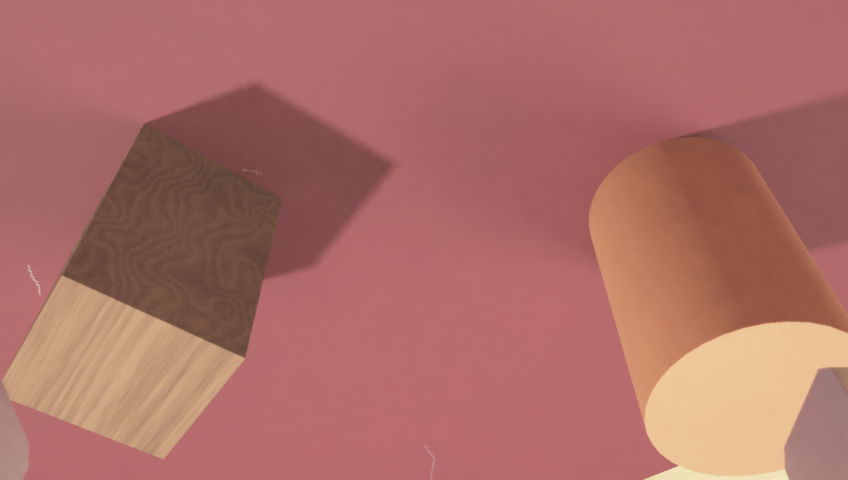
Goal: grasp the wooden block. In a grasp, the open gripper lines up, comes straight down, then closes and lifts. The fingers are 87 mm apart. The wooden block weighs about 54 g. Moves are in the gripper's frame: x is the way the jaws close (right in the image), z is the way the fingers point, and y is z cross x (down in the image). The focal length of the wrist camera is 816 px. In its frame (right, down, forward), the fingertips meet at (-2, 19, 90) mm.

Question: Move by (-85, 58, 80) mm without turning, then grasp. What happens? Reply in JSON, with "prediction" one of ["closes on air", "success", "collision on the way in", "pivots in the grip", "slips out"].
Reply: {"prediction": "collision on the way in"}

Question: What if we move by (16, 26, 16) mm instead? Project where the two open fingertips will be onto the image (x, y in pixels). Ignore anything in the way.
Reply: (218, 443) and (813, 446)
